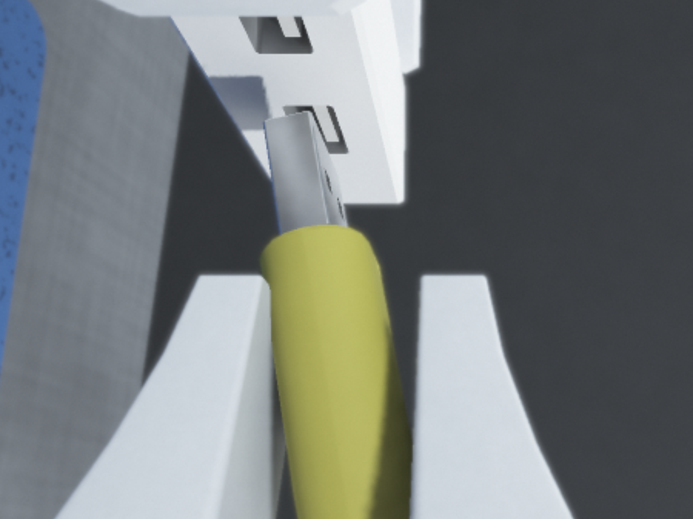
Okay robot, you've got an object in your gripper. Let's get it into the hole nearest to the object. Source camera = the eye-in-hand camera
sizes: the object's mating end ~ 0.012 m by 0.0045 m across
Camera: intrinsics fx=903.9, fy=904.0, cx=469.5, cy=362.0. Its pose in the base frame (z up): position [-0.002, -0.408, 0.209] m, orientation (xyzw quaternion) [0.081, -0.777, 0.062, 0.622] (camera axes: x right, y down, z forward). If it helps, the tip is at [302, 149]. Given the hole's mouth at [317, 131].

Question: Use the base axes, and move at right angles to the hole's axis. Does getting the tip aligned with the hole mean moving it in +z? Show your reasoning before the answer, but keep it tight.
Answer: Move right ≈ 1.4 mm, along [-0.39, -0.06, 0.92]
Move away from the camera ≈ 7.2 mm, along [-0.92, -0.04, -0.39]
z: 1.4 × 0.92 + 7.2 × -0.39 = -1.5 mm
=> no
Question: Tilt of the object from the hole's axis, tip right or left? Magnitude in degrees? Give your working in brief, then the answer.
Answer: Tip at [302, 149]
30 mm back along its center line: [352, 448]
If it were straight, that would be at [293, 462]
The difference has a component of 57.1 px right
At about 11.45 px/mm, that's 57.1 / 11.45 = 5.0 mm
Its back end leans asin(5.0 / 30) = 10° that way, so its tip points left
=> left, 10°
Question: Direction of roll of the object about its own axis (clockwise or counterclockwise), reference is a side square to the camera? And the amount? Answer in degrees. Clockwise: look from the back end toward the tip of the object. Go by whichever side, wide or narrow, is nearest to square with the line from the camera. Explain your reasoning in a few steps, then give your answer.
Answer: Across its tip, its midline runs from [279, 154] to [325, 144]
Square to the camera, that would run from [279, 152] to [325, 146]
So it's rolled about 9° counterclockwise
=> counterclockwise, 9°
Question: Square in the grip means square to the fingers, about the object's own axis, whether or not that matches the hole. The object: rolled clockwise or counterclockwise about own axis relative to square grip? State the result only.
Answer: counterclockwise
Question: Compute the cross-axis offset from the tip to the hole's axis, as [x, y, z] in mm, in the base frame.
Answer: [-7.2, -0.4, -1.5]
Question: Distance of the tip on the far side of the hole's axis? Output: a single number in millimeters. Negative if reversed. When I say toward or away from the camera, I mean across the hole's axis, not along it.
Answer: -7.2
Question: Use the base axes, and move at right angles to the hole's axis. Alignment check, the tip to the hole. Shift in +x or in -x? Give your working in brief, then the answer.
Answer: Move right ≈ 1.4 mm, along [-0.39, -0.06, 0.92]
Move away from the camera ≈ 7.2 mm, along [-0.92, -0.04, -0.39]
x: 1.4 × -0.39 + 7.2 × -0.92 = -7.2 mm
=> -x
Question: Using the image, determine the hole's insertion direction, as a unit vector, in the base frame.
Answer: [0.06, -1.00, -0.04]
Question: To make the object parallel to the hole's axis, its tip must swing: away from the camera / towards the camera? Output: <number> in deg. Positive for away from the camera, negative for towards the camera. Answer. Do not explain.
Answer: -12
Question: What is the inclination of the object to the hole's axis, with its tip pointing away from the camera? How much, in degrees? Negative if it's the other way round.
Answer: +12
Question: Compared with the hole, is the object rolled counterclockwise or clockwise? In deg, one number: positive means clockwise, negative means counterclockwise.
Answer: -3
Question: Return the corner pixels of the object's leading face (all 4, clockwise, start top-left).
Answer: [261, 119], [310, 108], [338, 175], [295, 185]
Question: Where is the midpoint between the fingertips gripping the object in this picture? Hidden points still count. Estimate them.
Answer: [352, 331]
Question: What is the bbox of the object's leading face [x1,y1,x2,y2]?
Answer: [261, 108, 338, 185]
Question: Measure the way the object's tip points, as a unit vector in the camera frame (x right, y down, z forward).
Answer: [-0.20, -0.93, 0.31]
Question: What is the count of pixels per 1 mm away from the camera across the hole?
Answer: 3.8
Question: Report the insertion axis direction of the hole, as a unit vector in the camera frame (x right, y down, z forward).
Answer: [0.00, -0.99, 0.15]
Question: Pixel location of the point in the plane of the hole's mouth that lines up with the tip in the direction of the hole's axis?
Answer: [304, 100]
